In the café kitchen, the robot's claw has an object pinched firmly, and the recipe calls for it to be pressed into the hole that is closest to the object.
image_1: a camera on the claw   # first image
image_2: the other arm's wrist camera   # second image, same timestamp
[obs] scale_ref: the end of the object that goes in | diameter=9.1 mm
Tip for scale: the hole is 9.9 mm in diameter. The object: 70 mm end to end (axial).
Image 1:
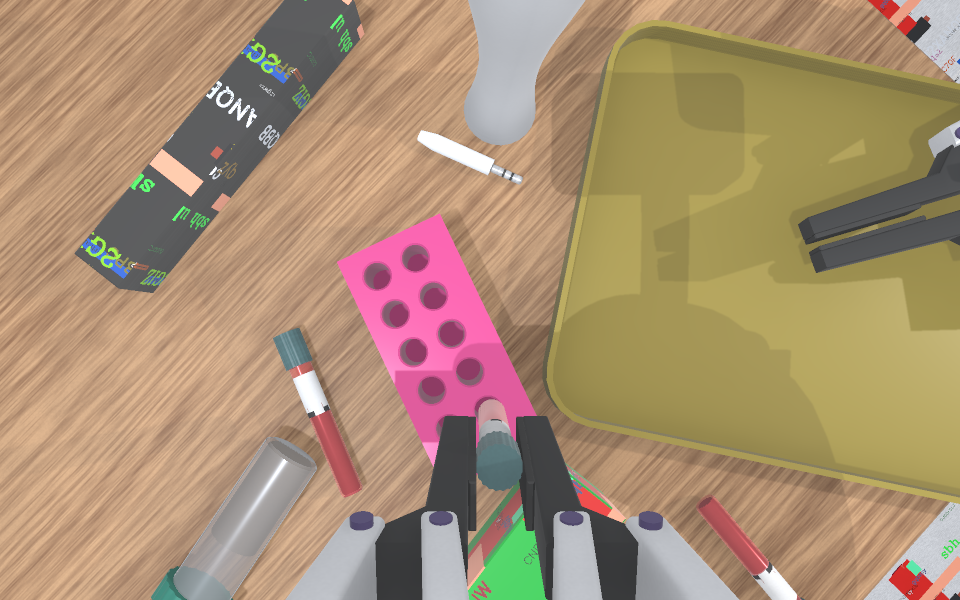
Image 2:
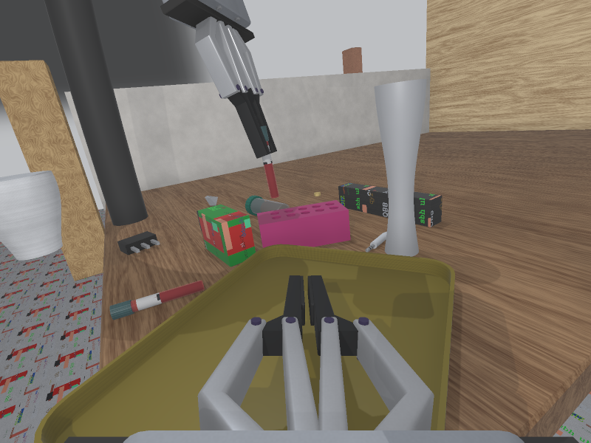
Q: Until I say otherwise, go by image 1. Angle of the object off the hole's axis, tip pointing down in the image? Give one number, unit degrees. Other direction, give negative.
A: -4
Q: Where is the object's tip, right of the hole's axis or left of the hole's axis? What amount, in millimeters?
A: 0.3 mm right
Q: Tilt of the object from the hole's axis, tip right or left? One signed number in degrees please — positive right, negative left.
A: 1
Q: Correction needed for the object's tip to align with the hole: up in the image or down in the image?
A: down
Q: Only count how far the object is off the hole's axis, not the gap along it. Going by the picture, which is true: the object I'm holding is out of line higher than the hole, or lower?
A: higher
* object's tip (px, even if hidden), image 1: [491, 412]
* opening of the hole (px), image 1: [487, 410]
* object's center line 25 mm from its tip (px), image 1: [493, 427]
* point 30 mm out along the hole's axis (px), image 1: [492, 420]
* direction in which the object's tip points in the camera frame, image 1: [0.00, -0.02, 1.00]
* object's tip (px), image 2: [275, 197]
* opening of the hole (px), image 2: [276, 217]
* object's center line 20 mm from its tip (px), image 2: [270, 177]
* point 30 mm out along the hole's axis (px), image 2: [272, 189]
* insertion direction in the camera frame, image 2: [0.12, 0.94, 0.33]
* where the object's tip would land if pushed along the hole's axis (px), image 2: [278, 217]
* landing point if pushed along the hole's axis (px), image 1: [488, 405]
